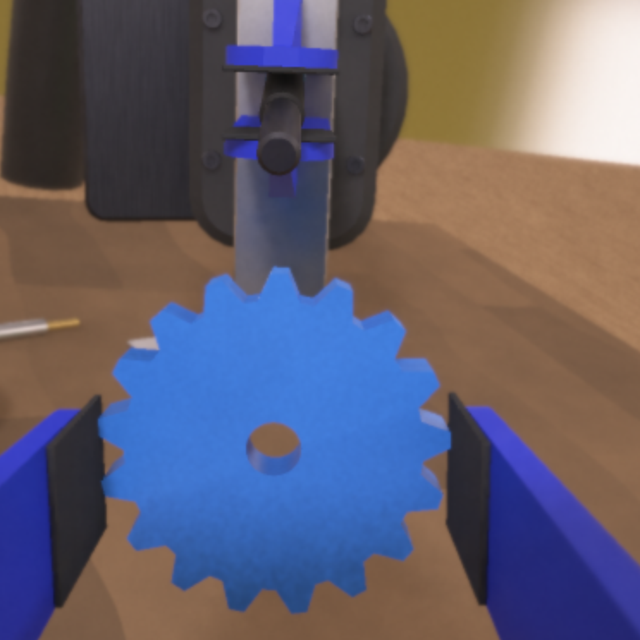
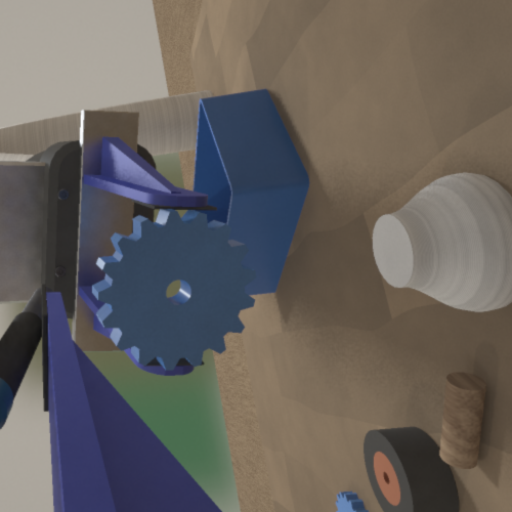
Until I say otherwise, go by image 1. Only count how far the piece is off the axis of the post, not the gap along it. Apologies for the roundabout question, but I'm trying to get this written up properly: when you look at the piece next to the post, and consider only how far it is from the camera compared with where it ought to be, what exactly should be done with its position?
Move it closer to the camera
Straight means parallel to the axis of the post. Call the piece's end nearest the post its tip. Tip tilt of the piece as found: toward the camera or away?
As found, the tip is tilted 15° away from the camera.
